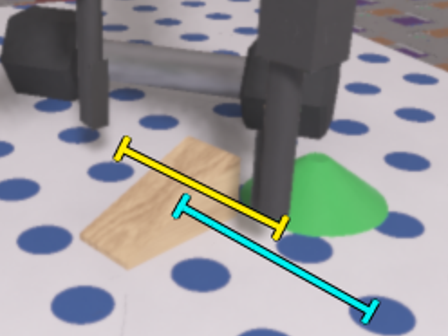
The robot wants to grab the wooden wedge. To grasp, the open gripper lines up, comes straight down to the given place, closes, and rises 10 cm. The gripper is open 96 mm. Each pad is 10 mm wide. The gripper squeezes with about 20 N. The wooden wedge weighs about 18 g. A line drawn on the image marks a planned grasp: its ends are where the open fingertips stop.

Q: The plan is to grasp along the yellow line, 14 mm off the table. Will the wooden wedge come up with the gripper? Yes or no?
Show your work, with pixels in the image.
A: Open fingertips: [122, 148] and [280, 227]
Way in: clear.
The fingers overlap it by 13 mm from their tips.
Width at the pads: 29 mm
Once gripped, the pads press on it head-on.
Weight: about 18 g
Center of mass: [175, 200], 11 mm horizontally from the middle of where it's gripped
The pads can hold that.
Answer: Yes
